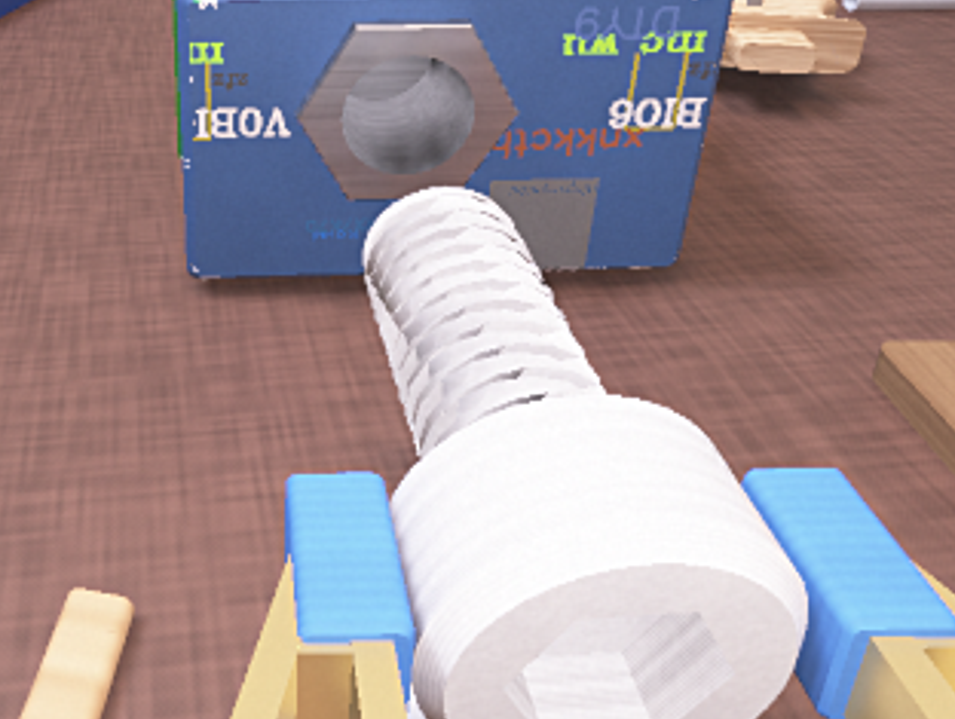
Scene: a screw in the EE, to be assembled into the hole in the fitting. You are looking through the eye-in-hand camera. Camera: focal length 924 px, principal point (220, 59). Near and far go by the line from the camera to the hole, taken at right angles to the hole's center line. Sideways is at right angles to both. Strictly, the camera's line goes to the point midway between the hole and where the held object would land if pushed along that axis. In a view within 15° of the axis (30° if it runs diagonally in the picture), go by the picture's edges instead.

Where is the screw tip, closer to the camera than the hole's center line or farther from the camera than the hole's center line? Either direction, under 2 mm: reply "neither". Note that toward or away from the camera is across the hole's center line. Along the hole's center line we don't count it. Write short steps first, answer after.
Tip at (436, 248), hole at (408, 116)
Gap along the axis ≈ 32.3 mm
Pushed straight in, it lands at (389, 131)
Its miss has a component of 6.3 px farther from the camera
Scale that way ≈ 5.51 px/mm
Offset = 6.3 / 5.51 = 1.1 mm
Answer: neither
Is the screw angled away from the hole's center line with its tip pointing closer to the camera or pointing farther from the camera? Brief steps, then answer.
If it were straight, the screw would be seen about 37° from end-on
It's seen about 40° from end-on
Its rear end leans 40 - 37 = 3° farther from the camera, so its tip points closer to the camera
Answer: closer
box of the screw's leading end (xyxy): [366, 188, 506, 303]
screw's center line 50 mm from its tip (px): (600, 636)
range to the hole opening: 15.0 cm
